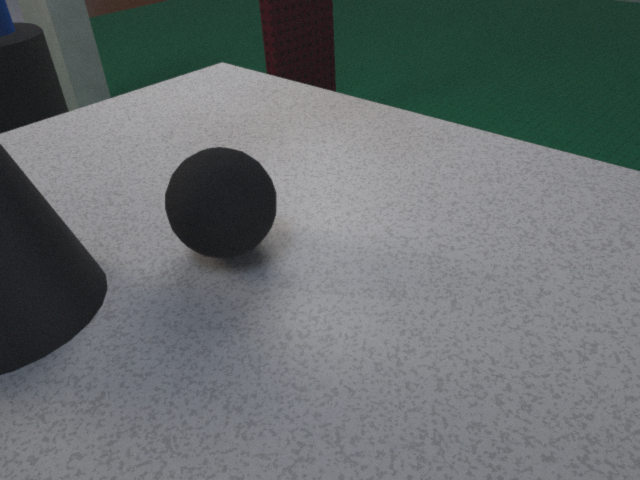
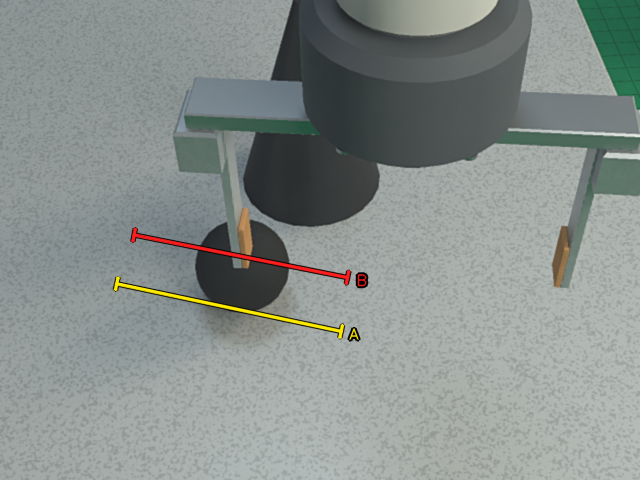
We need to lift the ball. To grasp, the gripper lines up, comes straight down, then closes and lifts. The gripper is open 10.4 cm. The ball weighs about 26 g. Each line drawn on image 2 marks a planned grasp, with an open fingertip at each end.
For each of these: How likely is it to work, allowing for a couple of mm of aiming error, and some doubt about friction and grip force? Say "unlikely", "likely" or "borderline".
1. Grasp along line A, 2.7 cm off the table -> unlikely
